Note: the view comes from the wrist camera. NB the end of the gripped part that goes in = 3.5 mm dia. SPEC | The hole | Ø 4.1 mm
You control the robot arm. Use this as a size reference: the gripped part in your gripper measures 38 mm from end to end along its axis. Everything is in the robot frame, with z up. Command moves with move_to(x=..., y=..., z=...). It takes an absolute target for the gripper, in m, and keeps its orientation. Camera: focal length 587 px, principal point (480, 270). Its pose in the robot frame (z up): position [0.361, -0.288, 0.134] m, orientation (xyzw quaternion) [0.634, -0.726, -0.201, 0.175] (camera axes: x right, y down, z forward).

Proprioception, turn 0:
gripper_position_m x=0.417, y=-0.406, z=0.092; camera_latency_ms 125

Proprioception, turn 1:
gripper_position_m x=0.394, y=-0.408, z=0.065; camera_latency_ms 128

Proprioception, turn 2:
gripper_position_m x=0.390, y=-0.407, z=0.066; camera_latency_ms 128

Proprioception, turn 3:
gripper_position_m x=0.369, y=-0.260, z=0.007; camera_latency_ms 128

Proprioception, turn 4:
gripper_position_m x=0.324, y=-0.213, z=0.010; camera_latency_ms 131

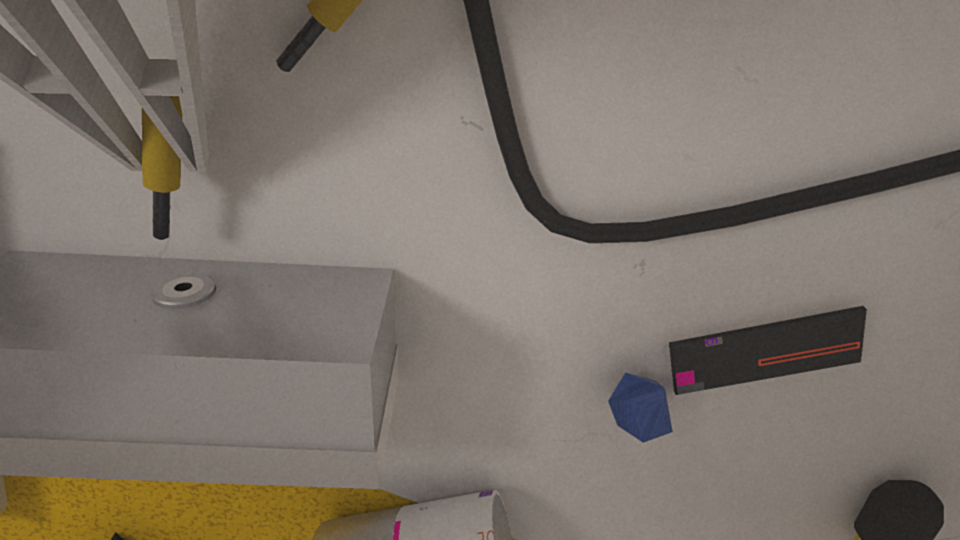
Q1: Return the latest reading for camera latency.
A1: 131 ms
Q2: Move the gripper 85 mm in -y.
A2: move_to(x=0.324, y=-0.298, z=0.010)
